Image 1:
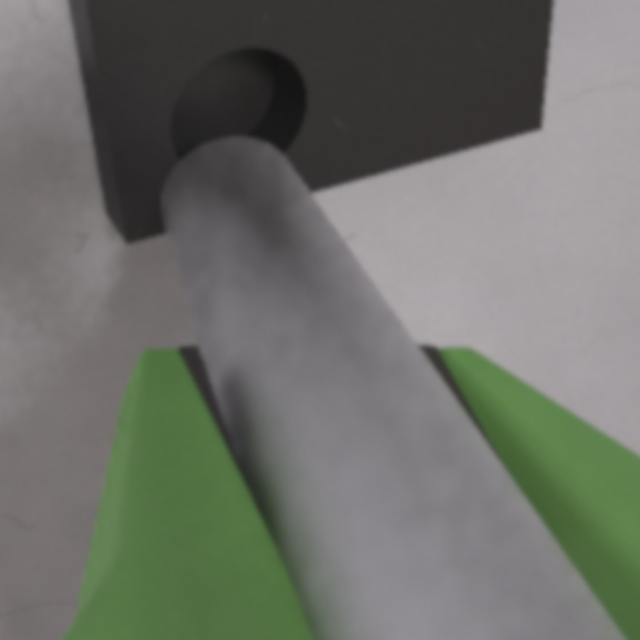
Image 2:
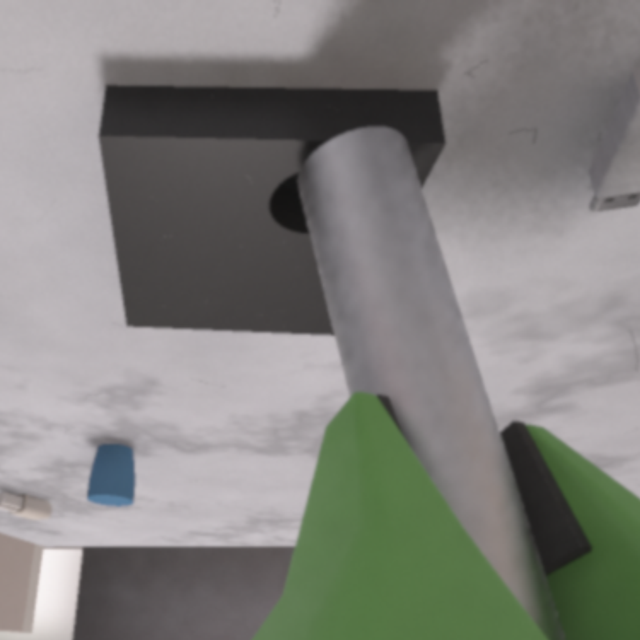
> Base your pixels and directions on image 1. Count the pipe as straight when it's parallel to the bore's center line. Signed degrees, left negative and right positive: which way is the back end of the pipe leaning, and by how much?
-11°

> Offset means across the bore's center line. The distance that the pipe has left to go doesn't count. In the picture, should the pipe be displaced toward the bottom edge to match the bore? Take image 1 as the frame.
No

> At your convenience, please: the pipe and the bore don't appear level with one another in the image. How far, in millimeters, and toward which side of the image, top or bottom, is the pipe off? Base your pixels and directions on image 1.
Toward the bottom, 10.9 mm
